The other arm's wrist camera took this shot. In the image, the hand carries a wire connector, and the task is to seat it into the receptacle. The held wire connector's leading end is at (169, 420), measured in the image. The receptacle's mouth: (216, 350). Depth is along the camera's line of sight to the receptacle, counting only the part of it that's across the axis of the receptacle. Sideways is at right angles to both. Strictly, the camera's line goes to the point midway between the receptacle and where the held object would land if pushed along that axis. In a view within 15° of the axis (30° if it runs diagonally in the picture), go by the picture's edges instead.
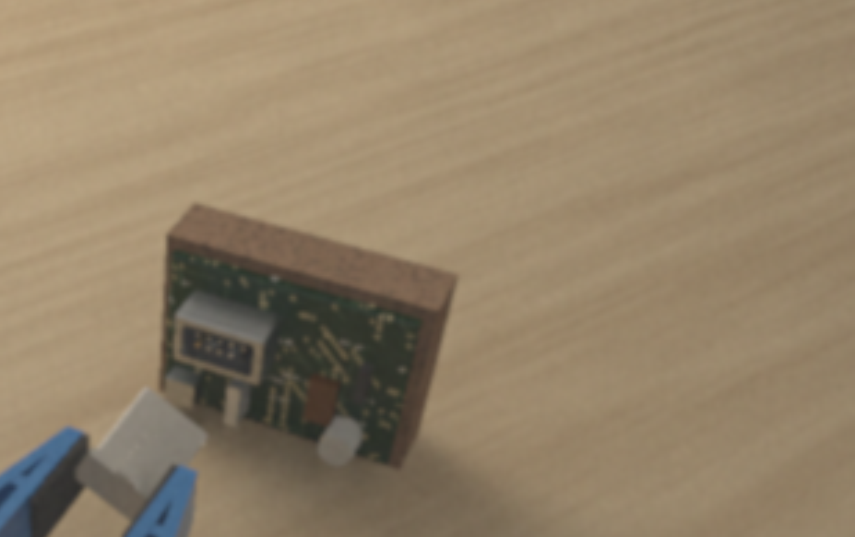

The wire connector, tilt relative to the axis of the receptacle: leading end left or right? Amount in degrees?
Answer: 0°

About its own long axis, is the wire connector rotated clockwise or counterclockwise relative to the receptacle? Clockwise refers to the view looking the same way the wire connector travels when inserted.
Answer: clockwise

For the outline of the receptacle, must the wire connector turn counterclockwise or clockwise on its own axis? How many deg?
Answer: counterclockwise, 27°

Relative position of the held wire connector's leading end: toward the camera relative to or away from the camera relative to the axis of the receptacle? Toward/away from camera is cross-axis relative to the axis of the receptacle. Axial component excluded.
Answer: away

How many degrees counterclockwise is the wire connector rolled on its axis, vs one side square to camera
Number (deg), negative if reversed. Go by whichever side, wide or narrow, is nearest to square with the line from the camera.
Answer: -3

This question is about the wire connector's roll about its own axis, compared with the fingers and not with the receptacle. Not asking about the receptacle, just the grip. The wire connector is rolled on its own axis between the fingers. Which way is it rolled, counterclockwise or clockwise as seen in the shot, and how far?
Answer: Clockwise, 27°

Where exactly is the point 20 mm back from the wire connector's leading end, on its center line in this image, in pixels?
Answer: (123, 482)

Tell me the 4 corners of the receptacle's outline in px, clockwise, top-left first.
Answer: (182, 323), (255, 346), (251, 378), (180, 355)

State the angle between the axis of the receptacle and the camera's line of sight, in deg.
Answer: 41°

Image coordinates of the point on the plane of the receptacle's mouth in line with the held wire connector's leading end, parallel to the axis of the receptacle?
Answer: (216, 357)

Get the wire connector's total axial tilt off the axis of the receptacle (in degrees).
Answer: 0°
